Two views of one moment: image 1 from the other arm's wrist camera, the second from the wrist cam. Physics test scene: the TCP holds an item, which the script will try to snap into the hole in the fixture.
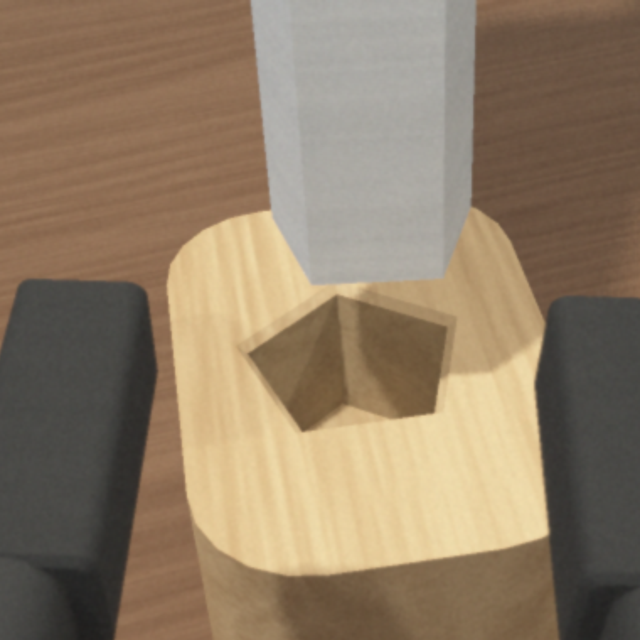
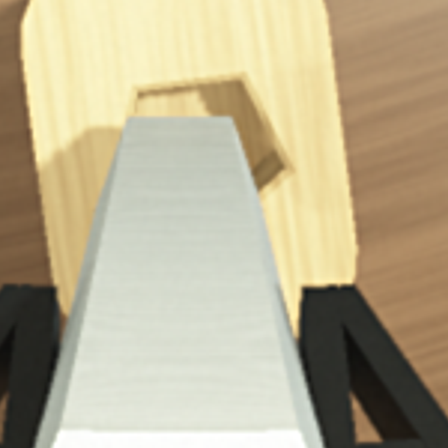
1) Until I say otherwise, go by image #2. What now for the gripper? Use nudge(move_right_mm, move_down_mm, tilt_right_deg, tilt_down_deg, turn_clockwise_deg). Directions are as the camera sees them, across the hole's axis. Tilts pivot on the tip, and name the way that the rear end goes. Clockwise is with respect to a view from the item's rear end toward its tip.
nudge(2.5, -0.8, 0, -2, -7)
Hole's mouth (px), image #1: (353, 355)
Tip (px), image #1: (373, 230)
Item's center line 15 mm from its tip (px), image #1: (368, 96)
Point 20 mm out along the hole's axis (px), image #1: (346, 203)
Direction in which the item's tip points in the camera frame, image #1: [0.04, 0.74, 0.67]
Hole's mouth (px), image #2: (198, 154)
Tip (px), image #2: (179, 184)
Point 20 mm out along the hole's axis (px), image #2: (200, 184)
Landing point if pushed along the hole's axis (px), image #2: (180, 160)
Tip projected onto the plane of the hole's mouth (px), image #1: (376, 348)
